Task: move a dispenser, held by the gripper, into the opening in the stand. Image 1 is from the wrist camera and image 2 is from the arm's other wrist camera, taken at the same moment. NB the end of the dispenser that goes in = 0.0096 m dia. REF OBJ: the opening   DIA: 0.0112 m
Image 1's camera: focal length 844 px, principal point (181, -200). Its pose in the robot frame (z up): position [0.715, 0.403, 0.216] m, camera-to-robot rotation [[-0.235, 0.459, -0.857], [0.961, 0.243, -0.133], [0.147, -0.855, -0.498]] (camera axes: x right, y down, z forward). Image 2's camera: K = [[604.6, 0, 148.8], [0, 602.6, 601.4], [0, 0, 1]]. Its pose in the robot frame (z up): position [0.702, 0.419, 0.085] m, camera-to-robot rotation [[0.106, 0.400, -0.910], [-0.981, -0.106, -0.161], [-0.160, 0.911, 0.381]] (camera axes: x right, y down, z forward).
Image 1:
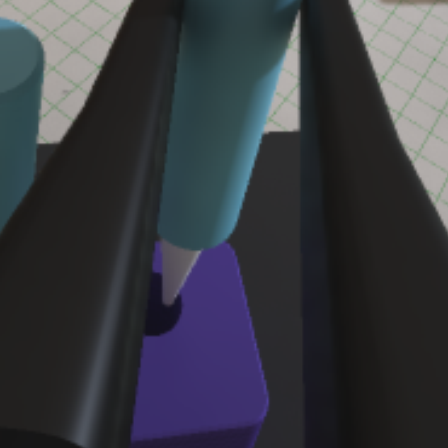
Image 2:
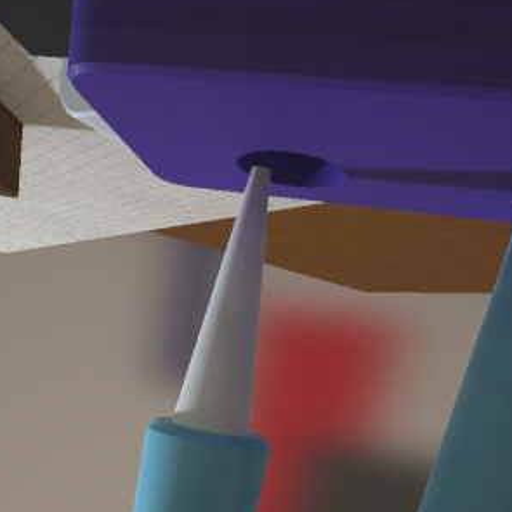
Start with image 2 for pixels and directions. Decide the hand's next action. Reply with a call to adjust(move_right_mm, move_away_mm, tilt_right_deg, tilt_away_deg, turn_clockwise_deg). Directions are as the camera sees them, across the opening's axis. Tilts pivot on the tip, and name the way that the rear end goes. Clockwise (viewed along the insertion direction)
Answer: adjust(2.9, -0.6, 0, 0, 0)
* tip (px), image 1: (167, 300)
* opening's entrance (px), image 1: (151, 302)
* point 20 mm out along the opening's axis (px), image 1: (166, 234)
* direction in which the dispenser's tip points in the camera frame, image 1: [-0.15, 0.85, 0.50]
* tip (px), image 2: (261, 169)
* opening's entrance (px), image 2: (290, 170)
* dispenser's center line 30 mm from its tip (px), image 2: (205, 457)
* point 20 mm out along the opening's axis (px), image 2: (247, 375)
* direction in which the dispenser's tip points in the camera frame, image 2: [0.16, -0.91, -0.38]
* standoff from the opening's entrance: 0.2 mm
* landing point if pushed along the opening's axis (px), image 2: (261, 167)
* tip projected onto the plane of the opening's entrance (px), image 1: (167, 300)
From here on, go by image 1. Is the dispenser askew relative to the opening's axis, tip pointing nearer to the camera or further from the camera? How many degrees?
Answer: 0°
